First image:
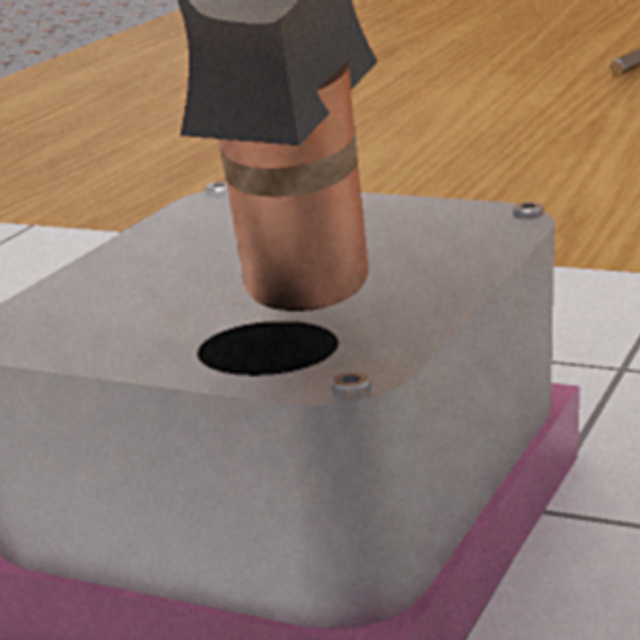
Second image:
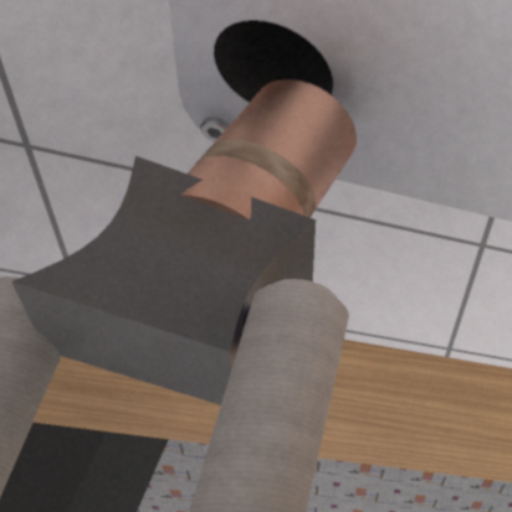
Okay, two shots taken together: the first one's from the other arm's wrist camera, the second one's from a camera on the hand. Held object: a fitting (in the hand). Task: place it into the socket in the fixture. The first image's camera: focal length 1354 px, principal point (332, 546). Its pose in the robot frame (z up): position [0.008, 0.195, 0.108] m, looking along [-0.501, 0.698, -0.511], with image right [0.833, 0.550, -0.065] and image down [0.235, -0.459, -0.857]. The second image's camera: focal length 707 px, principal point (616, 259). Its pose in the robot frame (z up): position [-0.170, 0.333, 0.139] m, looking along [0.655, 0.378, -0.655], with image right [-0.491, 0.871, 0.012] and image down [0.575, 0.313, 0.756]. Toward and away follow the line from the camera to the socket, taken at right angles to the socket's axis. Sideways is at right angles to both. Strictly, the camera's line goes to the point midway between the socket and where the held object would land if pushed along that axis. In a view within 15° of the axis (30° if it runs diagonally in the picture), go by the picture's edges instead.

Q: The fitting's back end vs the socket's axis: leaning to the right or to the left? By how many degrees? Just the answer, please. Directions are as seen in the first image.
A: 3° left
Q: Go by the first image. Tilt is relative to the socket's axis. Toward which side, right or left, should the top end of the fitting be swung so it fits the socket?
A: right
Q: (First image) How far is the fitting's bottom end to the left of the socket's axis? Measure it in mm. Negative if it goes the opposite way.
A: -5.5
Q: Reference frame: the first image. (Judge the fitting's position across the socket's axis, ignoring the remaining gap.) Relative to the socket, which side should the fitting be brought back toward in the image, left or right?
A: Left
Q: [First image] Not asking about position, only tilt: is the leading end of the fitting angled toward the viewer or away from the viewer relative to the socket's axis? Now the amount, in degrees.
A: 10° away
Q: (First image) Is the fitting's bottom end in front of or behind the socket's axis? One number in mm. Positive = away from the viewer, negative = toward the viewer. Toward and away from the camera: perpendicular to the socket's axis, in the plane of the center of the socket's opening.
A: 4.9
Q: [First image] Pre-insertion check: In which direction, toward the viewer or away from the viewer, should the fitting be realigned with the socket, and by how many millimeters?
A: Toward the viewer, 4.9 mm
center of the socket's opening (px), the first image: (267, 347)
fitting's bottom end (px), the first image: (306, 280)
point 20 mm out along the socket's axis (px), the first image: (252, 186)
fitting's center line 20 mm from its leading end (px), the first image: (285, 126)
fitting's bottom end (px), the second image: (309, 121)
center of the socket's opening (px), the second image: (274, 70)
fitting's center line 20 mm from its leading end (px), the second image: (243, 207)
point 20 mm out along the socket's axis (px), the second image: (230, 154)
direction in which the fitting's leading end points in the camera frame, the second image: [0.16, -0.72, 0.67]
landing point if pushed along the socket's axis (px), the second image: (320, 96)
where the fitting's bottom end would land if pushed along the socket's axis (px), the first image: (310, 328)
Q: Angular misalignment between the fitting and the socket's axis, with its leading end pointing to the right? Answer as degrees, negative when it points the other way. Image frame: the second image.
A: 9
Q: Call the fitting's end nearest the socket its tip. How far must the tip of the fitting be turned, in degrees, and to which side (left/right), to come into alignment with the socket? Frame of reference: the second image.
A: 9 degrees, left
